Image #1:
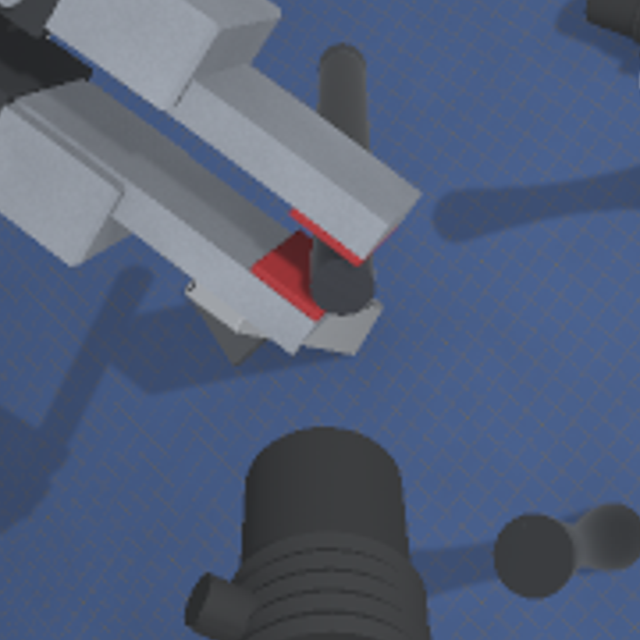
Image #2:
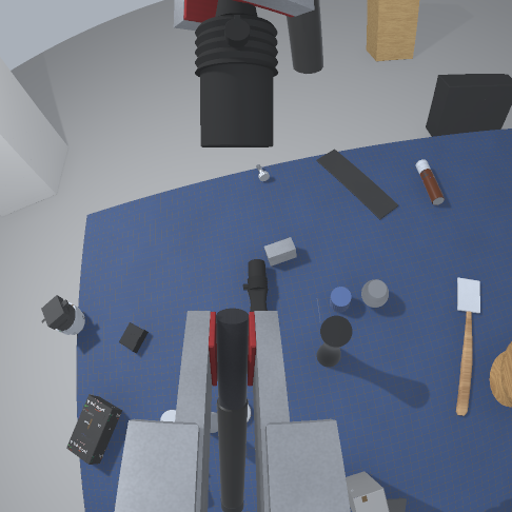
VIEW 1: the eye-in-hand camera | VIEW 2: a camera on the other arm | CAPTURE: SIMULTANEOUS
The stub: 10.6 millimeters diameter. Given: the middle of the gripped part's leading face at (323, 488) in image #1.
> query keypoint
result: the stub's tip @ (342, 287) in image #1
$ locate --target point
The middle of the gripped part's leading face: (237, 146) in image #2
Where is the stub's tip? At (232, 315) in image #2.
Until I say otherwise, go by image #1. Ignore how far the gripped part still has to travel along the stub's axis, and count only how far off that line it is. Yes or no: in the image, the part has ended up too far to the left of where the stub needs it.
Yes
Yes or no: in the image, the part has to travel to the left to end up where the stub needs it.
No
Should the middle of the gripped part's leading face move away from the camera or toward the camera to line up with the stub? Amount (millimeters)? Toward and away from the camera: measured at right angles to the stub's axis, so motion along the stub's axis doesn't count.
0.0 mm
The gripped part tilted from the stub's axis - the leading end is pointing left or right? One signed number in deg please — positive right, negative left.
-2
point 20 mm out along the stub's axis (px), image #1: (342, 352)
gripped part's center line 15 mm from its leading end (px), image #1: (325, 570)
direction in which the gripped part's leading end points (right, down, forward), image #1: [0.00, -0.64, 0.77]
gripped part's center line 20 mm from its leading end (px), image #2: (236, 76)
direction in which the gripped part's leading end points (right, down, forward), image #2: [0.01, 0.95, 0.31]
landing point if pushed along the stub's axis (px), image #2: (236, 318)
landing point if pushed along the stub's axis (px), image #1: (328, 287)
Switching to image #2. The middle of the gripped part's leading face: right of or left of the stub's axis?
right
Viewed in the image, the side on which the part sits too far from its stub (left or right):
Right
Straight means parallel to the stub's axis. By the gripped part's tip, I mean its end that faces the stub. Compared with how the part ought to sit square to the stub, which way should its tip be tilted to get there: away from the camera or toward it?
Away from the camera
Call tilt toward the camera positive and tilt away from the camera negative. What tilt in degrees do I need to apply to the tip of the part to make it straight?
-2°
